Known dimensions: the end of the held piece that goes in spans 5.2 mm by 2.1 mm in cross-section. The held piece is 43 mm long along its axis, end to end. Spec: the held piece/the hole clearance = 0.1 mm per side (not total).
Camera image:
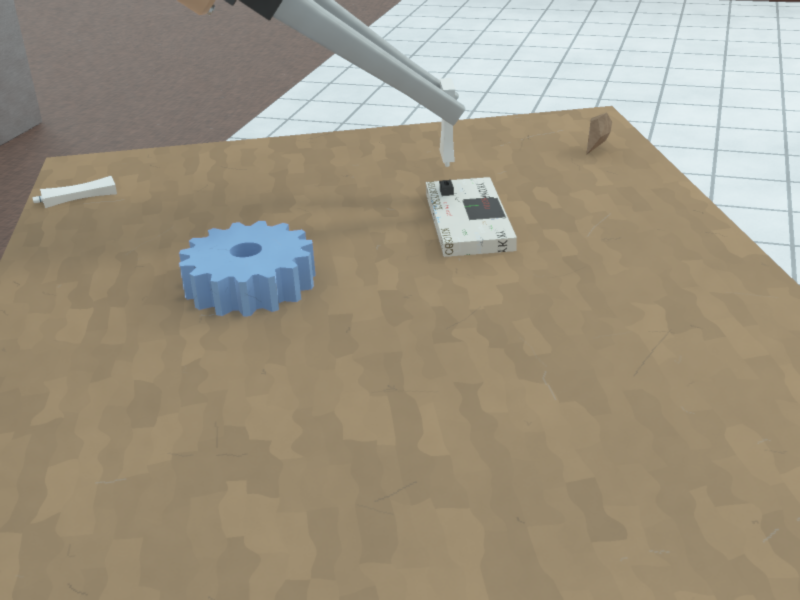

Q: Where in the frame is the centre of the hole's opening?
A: (446, 183)
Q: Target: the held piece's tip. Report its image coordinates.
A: (446, 164)
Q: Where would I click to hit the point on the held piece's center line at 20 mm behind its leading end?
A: (447, 127)
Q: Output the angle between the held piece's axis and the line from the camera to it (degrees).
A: 63°
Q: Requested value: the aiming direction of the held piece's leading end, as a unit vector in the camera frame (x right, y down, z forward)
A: [0.02, 0.82, 0.57]
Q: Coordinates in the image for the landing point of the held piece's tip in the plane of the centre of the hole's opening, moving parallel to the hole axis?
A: (447, 184)
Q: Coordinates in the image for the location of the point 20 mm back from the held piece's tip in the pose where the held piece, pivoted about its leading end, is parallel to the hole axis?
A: (446, 126)
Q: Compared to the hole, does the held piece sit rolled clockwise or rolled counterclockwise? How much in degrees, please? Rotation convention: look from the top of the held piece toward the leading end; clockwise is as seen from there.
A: Unclear from this view: probably between 29° clockwise and 16° counterclockwise. A closer look or another angle would help.
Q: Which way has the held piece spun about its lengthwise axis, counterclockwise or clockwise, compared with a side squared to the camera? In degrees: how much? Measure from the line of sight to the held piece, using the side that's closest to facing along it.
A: Can't tell exactly from this view: somewhere between 18° clockwise and 27° counterclockwise. I'd look again from closer, or from another side.
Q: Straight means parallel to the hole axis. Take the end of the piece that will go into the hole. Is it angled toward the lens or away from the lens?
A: Away from the lens
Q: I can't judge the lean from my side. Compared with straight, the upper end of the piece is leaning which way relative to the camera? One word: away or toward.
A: toward
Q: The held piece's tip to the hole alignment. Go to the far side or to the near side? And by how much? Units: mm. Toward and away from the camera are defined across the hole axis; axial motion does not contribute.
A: Far side, 1.2 mm
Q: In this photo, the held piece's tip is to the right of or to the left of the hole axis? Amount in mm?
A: Right, 0.4 mm
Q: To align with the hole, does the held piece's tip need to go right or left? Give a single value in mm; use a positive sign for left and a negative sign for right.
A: 0.4
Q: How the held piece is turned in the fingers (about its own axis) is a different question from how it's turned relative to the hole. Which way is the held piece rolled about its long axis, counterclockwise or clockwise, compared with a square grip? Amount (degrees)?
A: Can't tell exactly from this view: probably between 34° clockwise and 11° counterclockwise. I'd look again from closer, or from another side.
